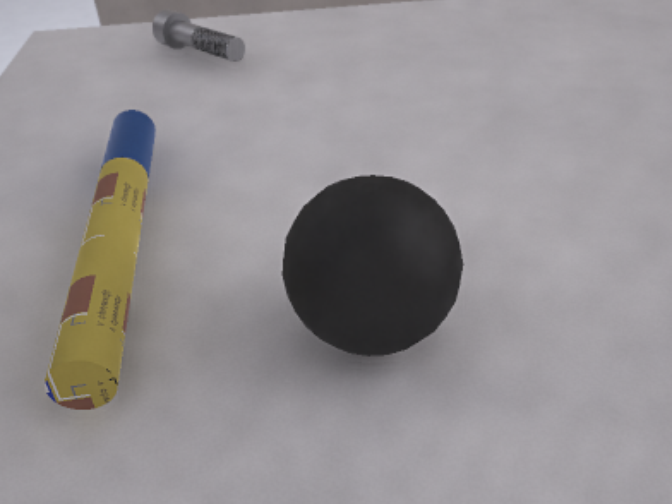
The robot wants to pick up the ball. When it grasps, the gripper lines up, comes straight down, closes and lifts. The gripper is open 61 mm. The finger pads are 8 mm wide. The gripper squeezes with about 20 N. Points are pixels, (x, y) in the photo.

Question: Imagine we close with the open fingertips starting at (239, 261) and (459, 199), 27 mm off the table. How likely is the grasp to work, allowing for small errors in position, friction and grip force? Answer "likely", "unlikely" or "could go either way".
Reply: could go either way
